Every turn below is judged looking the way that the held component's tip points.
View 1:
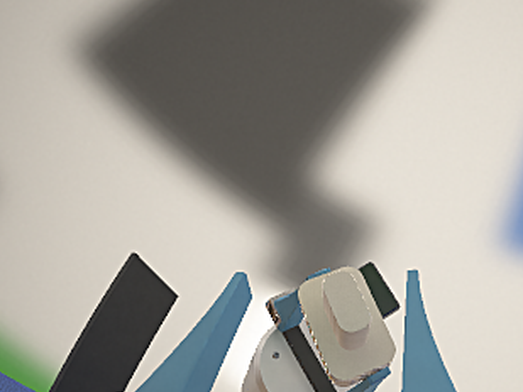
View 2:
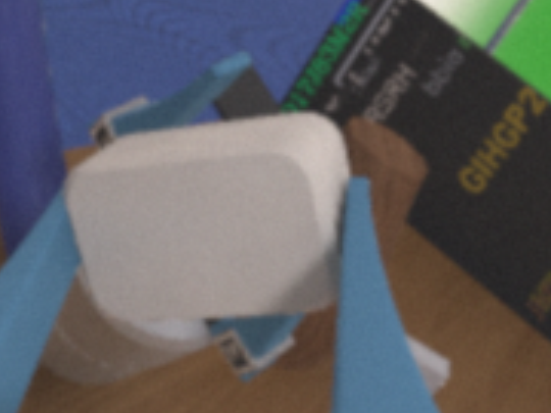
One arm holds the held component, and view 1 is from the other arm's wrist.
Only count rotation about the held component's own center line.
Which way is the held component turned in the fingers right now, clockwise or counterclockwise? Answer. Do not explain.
counterclockwise

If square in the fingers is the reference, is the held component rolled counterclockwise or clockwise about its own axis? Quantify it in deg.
counterclockwise, 8°
